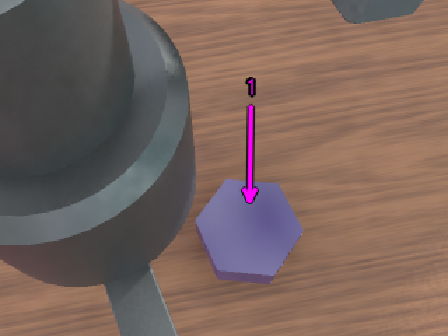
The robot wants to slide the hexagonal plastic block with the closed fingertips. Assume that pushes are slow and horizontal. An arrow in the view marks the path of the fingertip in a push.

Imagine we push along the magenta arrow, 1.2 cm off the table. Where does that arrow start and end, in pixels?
From (250, 107) to (249, 200)

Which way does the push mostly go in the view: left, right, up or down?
down

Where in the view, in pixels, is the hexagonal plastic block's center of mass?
(247, 231)

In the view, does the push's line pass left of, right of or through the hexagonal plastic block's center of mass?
Through it

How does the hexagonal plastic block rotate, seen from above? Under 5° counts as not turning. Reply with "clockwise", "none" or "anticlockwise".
none
